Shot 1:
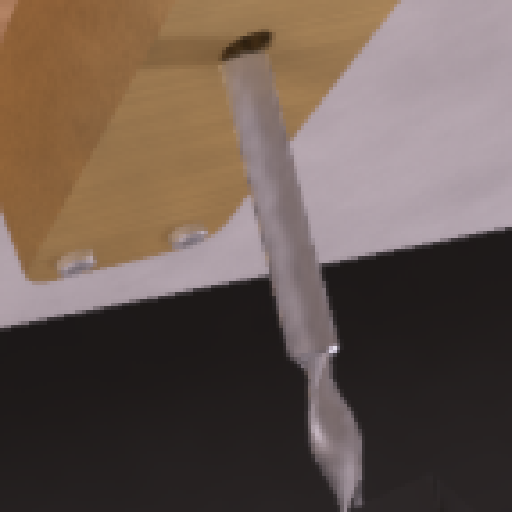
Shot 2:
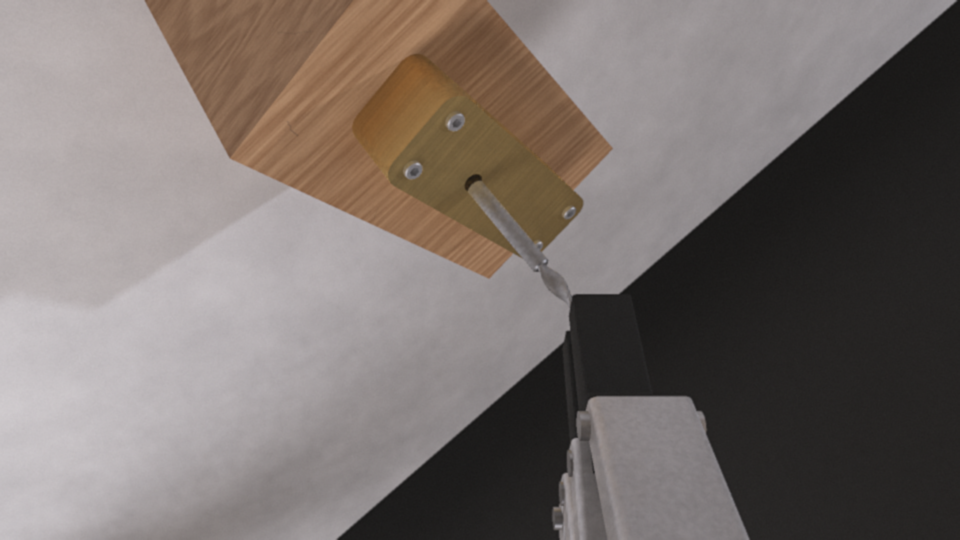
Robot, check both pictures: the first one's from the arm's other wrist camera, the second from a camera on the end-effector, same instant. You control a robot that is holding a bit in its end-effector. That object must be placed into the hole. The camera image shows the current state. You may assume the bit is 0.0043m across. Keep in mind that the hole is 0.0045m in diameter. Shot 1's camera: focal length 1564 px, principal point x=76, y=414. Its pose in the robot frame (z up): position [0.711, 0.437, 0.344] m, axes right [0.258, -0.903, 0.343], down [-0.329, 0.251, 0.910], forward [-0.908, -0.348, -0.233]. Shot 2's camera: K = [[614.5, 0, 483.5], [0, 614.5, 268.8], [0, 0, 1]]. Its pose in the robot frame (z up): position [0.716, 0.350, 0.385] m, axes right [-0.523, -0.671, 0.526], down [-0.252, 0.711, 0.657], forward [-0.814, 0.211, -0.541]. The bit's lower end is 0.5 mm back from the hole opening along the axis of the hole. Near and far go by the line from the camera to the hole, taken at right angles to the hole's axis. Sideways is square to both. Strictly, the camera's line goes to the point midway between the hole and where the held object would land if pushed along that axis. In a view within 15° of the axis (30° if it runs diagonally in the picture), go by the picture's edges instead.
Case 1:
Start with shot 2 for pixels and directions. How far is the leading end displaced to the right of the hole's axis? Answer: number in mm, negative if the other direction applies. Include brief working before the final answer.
Leading end at x=474, y=186, hole at x=473, y=182
Gap along the axis ≈ 0.5 mm
Pushed straight in, it lands at x=473, y=184
Its miss has a component of 1.5 px left
Scale that way ≈ 4.12 px/mm
Offset = 1.5 / 4.12 = 0.4 mm
So: -0.4
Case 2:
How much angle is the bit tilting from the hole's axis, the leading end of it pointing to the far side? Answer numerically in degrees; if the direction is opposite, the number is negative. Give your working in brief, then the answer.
If it were straight, the bit would be seen about 51° from end-on
It's seen about 63° from end-on
Its back end leans 63 - 51 = 12° to the far side, so its leading end points to the near side
So: -12
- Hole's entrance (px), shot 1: x=247, y=47
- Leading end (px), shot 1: x=242, y=57
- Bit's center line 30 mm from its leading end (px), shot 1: x=324, y=393
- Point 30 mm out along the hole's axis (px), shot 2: x=544, y=263
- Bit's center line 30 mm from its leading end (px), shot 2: x=550, y=277
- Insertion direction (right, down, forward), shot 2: [-0.53, -0.66, 0.54]
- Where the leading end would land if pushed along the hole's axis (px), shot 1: x=240, y=52
